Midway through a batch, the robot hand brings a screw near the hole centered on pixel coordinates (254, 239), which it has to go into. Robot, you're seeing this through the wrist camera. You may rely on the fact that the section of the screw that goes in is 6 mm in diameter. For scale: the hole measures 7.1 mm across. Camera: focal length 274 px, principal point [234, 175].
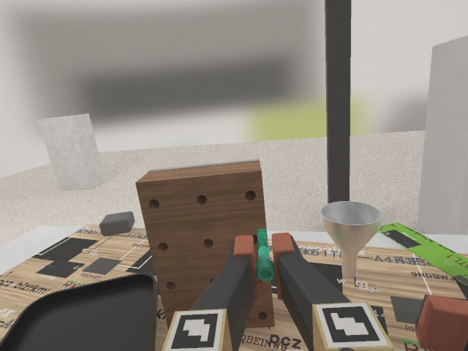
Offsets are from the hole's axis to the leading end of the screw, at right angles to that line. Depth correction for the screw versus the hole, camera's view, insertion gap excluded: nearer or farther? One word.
farther
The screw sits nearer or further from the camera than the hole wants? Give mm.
Nearer, 16 mm.
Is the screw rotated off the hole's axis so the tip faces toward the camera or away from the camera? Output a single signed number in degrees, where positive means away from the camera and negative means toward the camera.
0
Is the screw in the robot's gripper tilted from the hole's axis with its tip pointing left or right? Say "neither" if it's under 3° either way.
neither
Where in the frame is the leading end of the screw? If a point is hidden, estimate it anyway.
[261, 232]
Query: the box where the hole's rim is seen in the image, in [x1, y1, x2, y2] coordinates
[249, 235, 259, 244]
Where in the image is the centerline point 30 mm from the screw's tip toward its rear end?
[264, 261]
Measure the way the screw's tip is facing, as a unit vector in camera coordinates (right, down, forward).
[0.05, -0.29, 0.96]
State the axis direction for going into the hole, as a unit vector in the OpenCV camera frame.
[0.03, -0.29, 0.96]
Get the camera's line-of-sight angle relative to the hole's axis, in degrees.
30°
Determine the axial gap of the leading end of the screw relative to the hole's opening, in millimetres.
19 mm
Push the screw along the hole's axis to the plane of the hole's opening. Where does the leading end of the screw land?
[260, 218]
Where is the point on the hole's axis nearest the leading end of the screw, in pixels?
[256, 255]
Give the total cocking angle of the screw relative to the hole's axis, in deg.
1°
